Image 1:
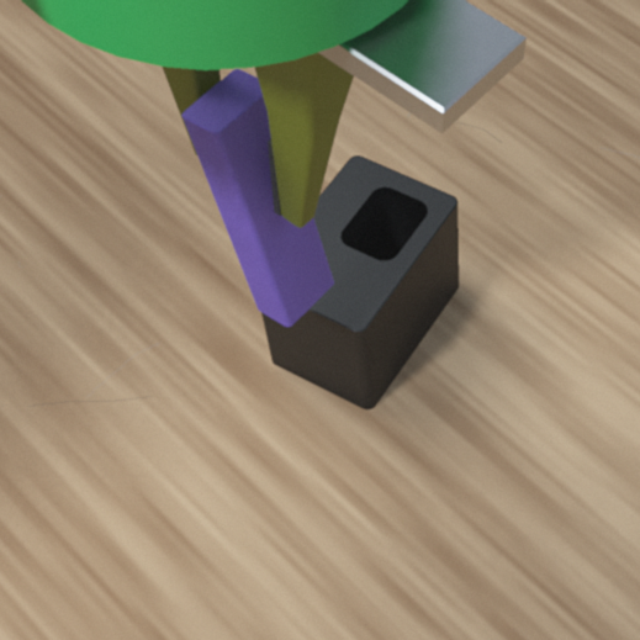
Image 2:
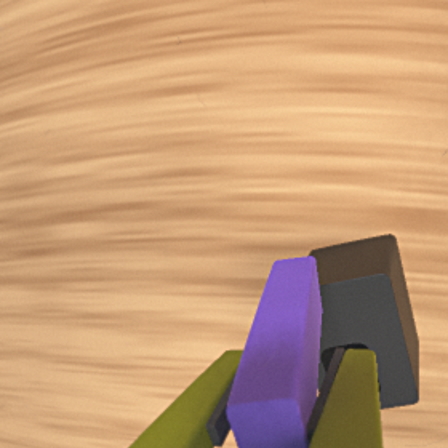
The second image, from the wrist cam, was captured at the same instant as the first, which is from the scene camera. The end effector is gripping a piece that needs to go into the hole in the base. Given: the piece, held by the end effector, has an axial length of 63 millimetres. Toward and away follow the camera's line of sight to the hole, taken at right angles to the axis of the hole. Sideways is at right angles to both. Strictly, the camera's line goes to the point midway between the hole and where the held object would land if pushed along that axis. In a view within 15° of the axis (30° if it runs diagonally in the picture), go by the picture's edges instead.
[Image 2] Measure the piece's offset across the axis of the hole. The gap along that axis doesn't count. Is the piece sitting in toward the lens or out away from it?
in
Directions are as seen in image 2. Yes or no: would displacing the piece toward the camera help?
No
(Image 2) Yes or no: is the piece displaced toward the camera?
Yes
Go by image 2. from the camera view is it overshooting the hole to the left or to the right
to the left
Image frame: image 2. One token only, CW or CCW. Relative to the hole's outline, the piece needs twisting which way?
CCW
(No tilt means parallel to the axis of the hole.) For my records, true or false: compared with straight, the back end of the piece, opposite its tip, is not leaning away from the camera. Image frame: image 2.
True
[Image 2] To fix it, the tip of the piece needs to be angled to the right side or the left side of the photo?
It needs to be angled to the right side.
